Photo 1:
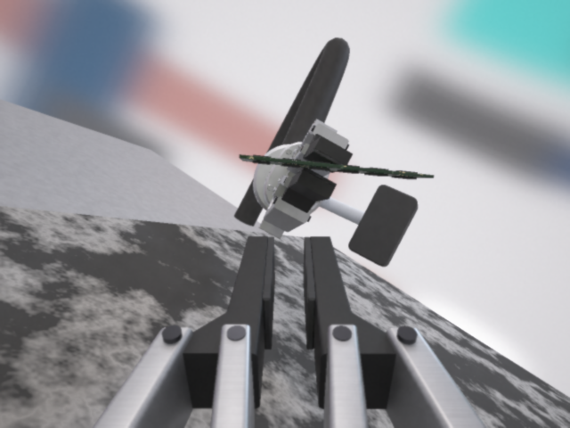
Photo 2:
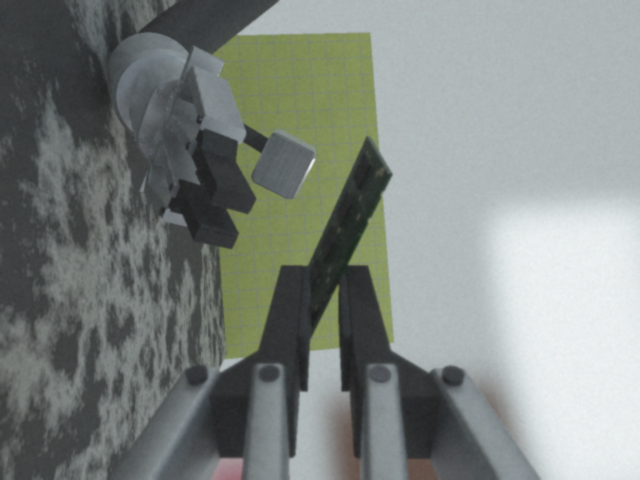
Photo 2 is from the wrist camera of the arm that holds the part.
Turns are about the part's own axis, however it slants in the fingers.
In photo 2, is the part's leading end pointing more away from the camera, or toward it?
away
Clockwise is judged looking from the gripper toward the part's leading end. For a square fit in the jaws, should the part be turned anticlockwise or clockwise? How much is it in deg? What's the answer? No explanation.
anticlockwise, 22°
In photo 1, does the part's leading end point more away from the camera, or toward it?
toward
